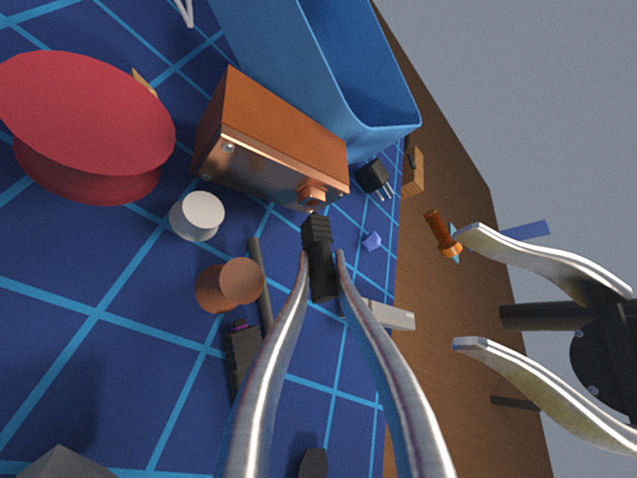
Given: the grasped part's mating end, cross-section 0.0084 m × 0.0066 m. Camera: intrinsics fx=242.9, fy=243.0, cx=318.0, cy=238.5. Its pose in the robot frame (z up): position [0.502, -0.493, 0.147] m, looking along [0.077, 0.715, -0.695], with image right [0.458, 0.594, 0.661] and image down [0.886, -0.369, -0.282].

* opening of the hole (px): (311, 202)
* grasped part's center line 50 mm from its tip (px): (323, 291)
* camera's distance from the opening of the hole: 16.3 cm
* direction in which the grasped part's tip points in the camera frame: [-0.13, -0.90, 0.41]
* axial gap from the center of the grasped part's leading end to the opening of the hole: 9.2 mm
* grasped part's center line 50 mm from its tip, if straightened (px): (315, 292)
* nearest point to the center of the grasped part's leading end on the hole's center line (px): (311, 215)
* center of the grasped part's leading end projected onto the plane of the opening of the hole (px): (312, 200)
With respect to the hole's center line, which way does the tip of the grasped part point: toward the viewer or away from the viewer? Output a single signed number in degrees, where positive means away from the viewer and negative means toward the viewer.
4
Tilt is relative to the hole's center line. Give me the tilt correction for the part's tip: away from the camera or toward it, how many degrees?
Toward the camera, 4°
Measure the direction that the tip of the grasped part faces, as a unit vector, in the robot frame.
[-0.83, 0.55, -0.12]
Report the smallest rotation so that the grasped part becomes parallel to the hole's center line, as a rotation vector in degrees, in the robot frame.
[4, 5, -1]
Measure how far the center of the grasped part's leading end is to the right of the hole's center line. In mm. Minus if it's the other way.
0.6
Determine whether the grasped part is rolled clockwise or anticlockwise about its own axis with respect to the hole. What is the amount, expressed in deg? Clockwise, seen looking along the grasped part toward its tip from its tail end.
Can't tell exactly from this view: probably between 10° clockwise and 25° anticlockwise. A closer look or another angle would help.
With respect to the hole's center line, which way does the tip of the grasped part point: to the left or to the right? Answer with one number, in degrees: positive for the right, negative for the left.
-5
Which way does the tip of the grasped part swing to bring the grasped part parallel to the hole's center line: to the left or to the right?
right
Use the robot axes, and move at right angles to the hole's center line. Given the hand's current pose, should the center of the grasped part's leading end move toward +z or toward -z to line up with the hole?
-z
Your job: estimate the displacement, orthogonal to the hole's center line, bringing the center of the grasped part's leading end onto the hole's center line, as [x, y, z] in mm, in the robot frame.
[0.7, 1.0, -2.4]
